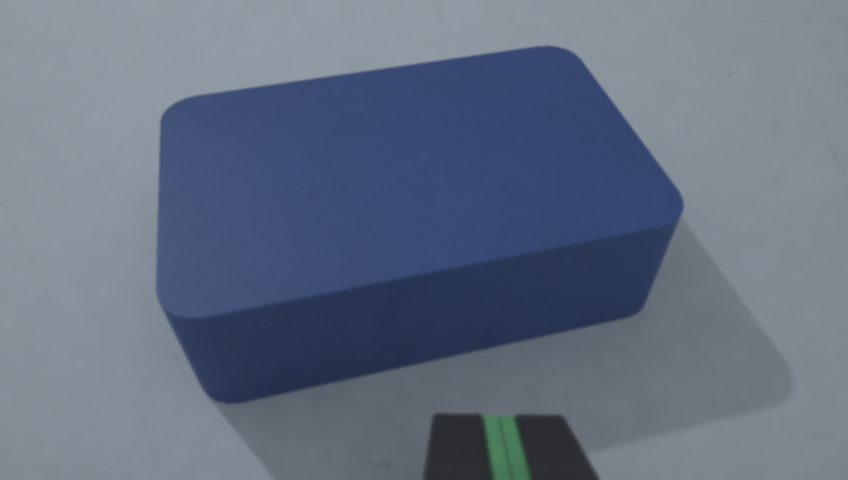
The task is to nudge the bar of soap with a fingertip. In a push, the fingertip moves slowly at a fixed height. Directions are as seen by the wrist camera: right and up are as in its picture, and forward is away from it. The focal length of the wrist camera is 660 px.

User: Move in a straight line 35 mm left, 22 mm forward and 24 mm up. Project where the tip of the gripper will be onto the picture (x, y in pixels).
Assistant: (293, 304)

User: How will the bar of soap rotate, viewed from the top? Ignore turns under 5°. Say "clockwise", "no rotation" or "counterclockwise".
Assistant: clockwise

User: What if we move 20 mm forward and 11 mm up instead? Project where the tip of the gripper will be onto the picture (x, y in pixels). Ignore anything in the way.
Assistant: (484, 377)
